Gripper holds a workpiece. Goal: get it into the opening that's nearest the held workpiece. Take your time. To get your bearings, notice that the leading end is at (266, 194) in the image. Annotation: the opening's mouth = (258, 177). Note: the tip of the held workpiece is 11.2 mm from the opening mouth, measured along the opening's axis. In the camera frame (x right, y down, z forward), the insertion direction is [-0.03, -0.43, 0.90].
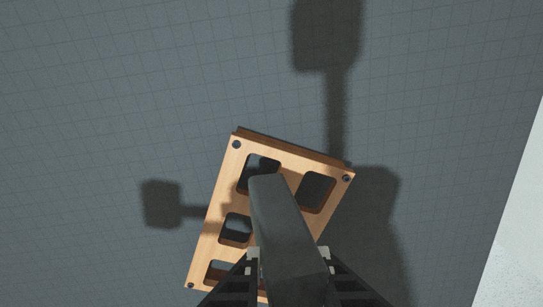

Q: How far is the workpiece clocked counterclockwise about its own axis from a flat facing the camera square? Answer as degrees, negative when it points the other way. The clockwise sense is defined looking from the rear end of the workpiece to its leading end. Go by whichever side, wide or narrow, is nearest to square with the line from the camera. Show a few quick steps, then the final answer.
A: Across its leading end, its midline runs from (249, 196) to (282, 192)
Square to the camera, that would run from (250, 199) to (282, 189)
So it's rolled about 14° clockwise
So: -14
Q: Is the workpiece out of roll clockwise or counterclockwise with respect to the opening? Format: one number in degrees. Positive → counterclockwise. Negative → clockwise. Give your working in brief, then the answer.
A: Across its leading end, its midline runs from (249, 196) to (282, 192)
Matched to the opening, that would run from (250, 191) to (281, 197)
So it's rolled about 20° counterclockwise
So: 20
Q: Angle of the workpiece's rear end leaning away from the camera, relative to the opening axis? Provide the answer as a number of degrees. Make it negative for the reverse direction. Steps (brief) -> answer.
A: Leading end at (266, 194)
50 mm back along its center line: (283, 248)
If it were straight, that would be at (267, 247)
The difference has a component of 3.1 px away from the camera
At about 1.33 px/mm, that's 3.1 / 1.33 = 2.3 mm
Its rear end leans asin(2.3 / 50) = 3° that way, so its leading end points towards the camera
So: 3
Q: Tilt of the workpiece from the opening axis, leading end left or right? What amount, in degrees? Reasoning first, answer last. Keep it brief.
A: Leading end at (266, 194)
50 mm back along its center line: (283, 248)
If it were straight, that would be at (267, 247)
The difference has a component of 16.4 px right
At about 1.8 px/mm, that's 16.4 / 1.8 = 9.1 mm
Its rear end leans asin(9.1 / 50) = 10° that way, so its leading end points left
So: 10 degrees left
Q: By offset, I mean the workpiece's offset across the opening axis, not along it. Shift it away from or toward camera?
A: Toward
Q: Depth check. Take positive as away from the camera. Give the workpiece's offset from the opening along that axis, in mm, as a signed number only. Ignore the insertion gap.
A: +7.6
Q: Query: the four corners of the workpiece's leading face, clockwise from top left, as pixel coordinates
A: (248, 176), (283, 172), (281, 210), (250, 215)
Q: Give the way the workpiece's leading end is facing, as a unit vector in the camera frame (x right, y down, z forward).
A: [-0.21, -0.47, 0.86]
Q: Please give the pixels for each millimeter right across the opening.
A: 1.3
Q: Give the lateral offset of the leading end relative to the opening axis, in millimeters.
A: 9.7
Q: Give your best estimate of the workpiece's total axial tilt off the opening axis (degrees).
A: 11
